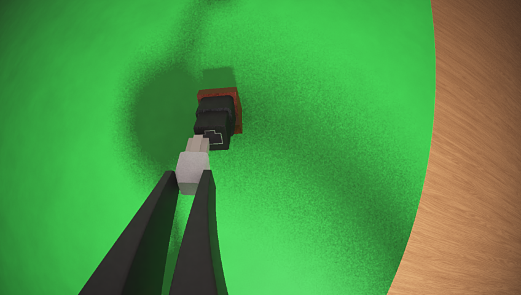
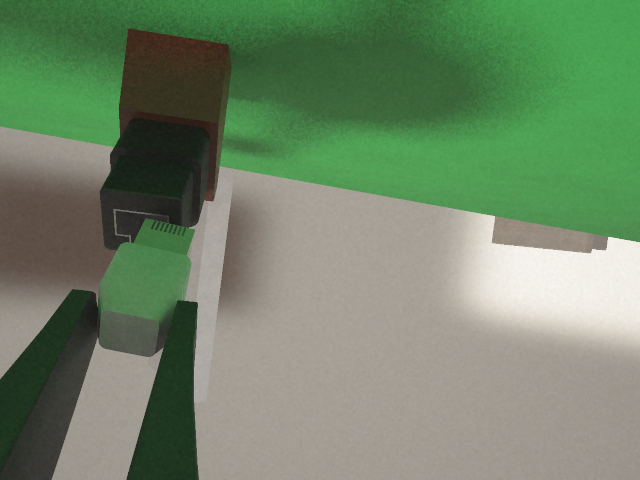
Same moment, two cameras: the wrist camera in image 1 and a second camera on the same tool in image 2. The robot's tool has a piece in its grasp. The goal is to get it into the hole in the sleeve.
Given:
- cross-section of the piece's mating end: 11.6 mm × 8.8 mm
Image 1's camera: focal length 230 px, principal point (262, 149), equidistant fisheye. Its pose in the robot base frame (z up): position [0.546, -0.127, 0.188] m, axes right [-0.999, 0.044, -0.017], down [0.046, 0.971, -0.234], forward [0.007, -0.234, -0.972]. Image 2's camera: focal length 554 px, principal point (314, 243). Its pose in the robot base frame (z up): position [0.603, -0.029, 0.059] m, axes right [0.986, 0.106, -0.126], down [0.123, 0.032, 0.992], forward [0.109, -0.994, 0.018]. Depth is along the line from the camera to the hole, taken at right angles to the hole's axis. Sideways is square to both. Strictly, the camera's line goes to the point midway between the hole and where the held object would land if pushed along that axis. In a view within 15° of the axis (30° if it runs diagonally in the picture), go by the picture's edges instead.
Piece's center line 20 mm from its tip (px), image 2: (147, 287)
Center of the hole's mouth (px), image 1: (211, 138)
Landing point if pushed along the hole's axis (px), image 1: (200, 139)
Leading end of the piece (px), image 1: (199, 142)
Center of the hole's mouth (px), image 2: (141, 225)

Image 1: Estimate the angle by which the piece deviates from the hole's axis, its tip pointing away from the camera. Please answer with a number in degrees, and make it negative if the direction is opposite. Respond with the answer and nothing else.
-3
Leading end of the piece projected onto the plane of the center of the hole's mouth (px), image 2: (170, 229)

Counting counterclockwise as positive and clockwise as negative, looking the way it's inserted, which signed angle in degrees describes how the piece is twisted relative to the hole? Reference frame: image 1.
-6°

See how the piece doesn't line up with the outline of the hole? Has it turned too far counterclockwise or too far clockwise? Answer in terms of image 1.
clockwise
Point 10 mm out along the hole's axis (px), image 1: (208, 150)
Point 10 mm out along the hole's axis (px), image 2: (131, 251)
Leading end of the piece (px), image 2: (169, 234)

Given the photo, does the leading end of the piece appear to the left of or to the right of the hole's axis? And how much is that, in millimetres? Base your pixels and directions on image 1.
Left, 6 mm

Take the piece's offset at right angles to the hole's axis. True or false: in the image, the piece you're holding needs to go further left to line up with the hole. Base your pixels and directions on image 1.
False
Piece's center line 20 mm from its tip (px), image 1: (194, 167)

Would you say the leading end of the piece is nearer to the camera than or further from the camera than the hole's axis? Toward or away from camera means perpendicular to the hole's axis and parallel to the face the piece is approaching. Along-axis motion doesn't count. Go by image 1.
Further

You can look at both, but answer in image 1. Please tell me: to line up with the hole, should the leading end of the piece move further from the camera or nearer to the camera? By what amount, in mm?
Nearer, 3 mm
